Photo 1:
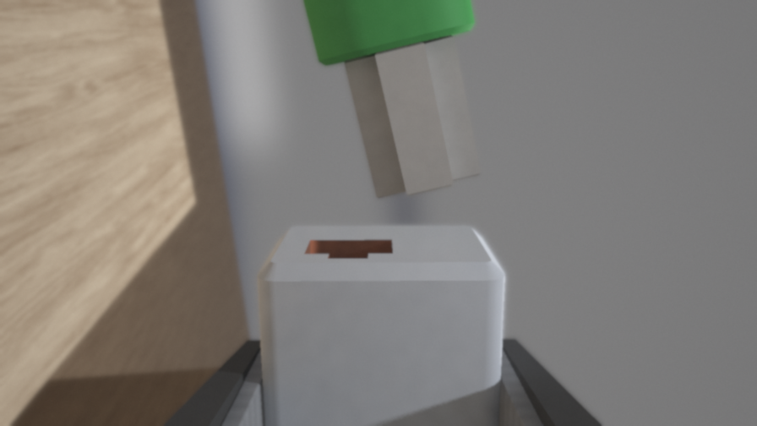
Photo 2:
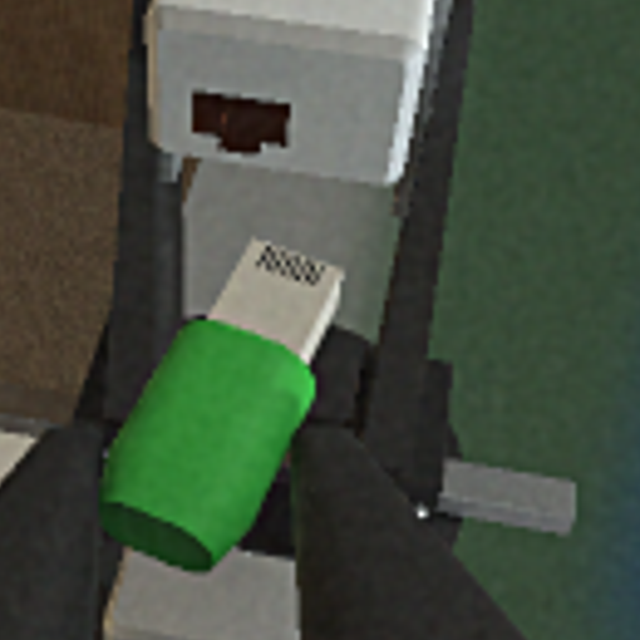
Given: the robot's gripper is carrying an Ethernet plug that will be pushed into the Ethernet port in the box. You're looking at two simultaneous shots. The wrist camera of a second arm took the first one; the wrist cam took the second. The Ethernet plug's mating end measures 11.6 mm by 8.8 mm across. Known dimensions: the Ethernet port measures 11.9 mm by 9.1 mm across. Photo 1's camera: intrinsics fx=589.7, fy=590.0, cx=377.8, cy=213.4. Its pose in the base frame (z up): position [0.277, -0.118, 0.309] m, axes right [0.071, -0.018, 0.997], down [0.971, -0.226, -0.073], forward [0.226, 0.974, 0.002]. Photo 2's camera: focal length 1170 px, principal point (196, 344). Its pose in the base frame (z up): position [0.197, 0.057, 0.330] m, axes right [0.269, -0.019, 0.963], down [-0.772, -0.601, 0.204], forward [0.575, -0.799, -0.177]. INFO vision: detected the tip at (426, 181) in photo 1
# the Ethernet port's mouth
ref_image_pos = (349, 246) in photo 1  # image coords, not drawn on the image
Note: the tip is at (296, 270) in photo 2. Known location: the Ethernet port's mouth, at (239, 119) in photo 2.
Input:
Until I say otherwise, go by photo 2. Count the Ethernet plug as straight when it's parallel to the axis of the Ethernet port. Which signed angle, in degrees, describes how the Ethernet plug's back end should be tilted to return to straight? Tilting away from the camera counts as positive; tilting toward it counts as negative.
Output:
-2°
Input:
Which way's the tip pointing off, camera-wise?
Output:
Toward the camera.
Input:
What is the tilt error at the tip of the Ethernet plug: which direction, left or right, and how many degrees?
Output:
Right, 13°
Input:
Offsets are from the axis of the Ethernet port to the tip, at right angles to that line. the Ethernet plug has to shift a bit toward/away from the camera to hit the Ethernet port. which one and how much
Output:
toward, 11.5 mm
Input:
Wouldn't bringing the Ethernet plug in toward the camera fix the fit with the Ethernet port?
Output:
Yes
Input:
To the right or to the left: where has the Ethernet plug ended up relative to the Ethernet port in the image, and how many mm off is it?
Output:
To the right, 10.9 mm
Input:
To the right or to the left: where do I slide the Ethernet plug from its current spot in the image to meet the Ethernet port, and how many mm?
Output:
To the left, 10.9 mm
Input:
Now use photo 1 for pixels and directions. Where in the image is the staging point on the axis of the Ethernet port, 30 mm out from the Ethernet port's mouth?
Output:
(346, 20)
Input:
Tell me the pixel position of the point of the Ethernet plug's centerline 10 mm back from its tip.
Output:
(407, 94)
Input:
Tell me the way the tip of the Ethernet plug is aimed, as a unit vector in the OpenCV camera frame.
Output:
[0.23, 0.94, 0.24]
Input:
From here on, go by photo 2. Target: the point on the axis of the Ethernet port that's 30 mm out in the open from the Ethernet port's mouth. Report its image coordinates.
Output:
(187, 310)
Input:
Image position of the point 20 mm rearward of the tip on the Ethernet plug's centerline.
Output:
(230, 394)
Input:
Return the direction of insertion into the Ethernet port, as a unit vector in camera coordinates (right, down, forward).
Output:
[0.21, -0.78, 0.59]
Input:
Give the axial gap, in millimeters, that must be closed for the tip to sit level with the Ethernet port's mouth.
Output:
11.3 mm
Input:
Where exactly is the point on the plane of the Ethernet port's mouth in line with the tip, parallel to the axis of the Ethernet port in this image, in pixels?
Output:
(310, 204)
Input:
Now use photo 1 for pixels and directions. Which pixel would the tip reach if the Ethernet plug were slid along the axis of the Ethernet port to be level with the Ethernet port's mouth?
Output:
(425, 276)
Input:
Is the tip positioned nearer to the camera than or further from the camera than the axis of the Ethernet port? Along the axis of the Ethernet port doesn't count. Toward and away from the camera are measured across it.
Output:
nearer
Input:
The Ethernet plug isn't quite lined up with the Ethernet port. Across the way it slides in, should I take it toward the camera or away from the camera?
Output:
away
